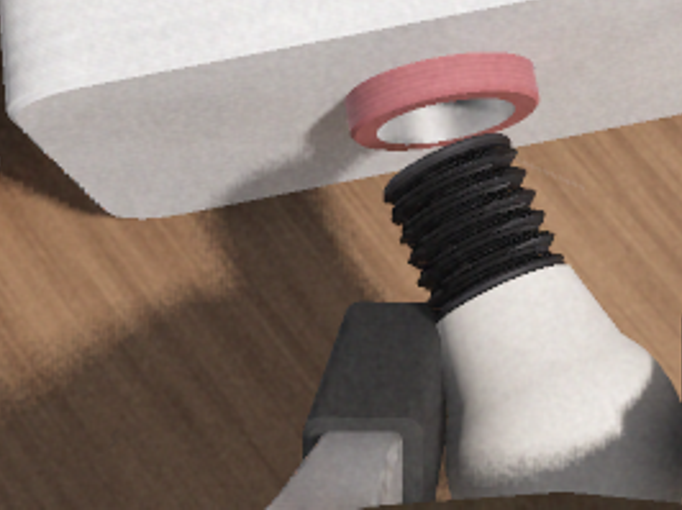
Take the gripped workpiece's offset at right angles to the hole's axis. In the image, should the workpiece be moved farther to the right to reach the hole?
Yes
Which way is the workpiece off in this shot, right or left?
It's off to the left.
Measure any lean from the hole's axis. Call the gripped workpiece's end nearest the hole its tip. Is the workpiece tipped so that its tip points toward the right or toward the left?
Its tip points toward the left.
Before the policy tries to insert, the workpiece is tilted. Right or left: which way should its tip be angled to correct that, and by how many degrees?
Right, 13 degrees
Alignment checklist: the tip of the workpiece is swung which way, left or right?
left
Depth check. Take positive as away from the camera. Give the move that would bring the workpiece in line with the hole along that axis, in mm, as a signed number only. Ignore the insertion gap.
+8.8
